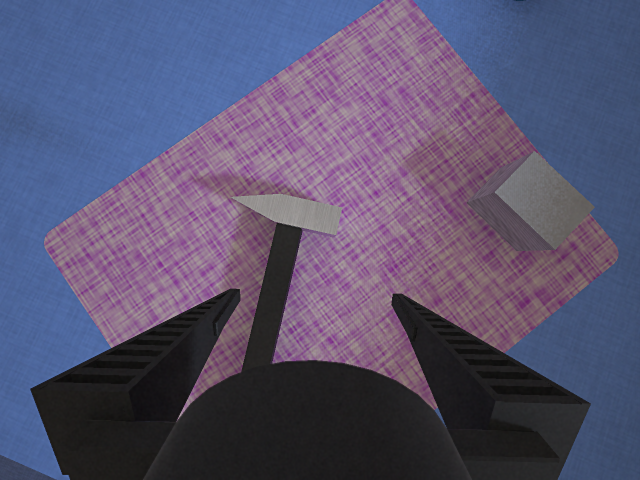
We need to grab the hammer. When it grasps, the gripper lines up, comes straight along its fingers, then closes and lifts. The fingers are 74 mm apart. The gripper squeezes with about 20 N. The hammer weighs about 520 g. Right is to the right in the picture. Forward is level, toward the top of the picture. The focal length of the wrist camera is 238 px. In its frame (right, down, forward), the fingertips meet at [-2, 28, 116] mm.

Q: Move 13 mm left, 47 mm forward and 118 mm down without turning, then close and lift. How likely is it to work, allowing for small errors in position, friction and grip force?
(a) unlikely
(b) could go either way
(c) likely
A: c
